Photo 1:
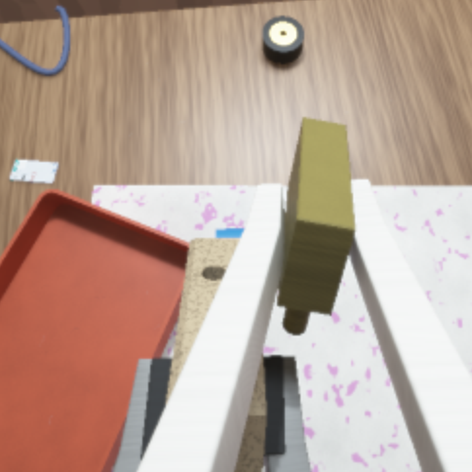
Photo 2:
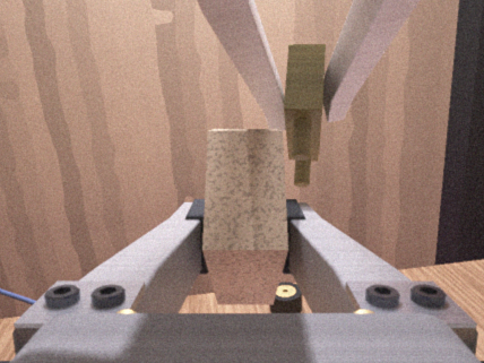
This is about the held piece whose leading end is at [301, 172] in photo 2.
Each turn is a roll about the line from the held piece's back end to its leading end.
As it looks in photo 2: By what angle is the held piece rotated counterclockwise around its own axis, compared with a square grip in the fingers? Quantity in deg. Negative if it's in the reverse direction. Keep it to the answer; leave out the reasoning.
2
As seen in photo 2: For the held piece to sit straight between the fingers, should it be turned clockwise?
Yes
